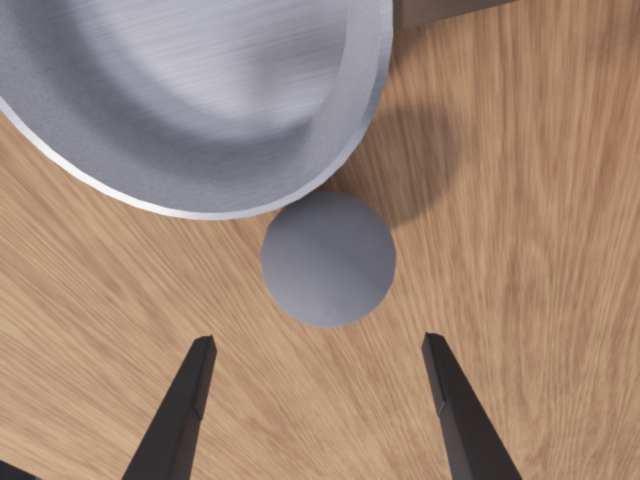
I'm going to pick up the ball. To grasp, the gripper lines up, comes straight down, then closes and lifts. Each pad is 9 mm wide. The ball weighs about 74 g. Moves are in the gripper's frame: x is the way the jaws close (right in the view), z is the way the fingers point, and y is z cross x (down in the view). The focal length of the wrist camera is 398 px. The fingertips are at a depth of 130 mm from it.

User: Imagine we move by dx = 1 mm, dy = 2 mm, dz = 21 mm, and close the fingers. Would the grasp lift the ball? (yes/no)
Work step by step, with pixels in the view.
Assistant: Open fingertips: [228, 298] and [412, 296]
Their height above the table: 67 mm
Way in: clear.
Between the pads: nothing. They close 7 mm short of it.
Answer: no
